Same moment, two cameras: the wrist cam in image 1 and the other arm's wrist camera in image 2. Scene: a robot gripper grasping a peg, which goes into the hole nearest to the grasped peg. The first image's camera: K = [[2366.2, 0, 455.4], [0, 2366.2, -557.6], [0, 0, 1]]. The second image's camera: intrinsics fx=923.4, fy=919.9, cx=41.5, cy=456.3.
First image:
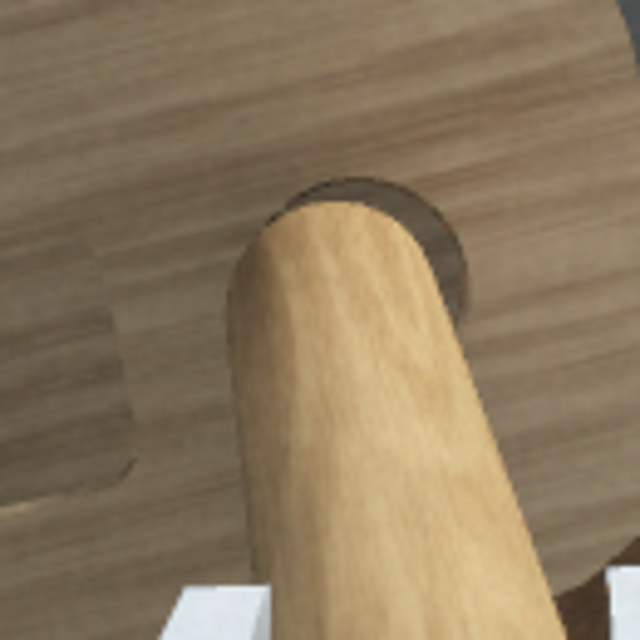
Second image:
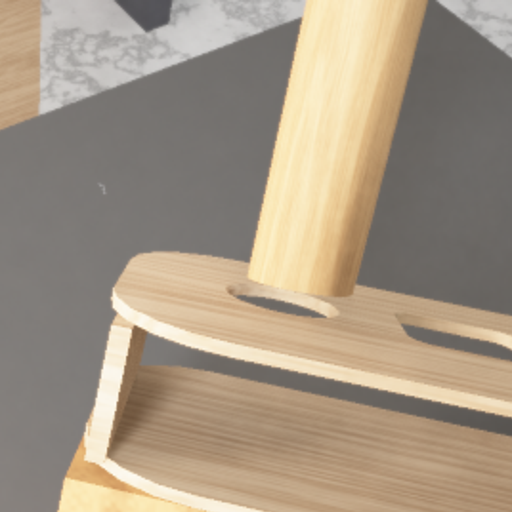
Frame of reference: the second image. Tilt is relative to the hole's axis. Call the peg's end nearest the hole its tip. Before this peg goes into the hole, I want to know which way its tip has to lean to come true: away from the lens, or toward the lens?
Away from the lens

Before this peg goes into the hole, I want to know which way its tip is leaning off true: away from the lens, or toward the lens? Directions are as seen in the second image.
Toward the lens

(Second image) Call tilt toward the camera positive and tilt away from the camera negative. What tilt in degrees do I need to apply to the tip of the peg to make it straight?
-3°

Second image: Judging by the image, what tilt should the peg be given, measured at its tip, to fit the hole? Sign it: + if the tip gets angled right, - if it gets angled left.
-2°

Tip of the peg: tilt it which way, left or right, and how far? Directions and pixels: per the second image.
2° to the left

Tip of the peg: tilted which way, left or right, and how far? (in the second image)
2° to the right

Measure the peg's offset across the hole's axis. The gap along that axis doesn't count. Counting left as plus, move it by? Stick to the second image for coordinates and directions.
2.1 mm

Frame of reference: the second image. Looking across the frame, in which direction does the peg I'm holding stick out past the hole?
To the right.

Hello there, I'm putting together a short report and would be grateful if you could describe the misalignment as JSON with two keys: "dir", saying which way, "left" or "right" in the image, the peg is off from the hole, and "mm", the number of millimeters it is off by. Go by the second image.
{"dir": "right", "mm": 2.1}
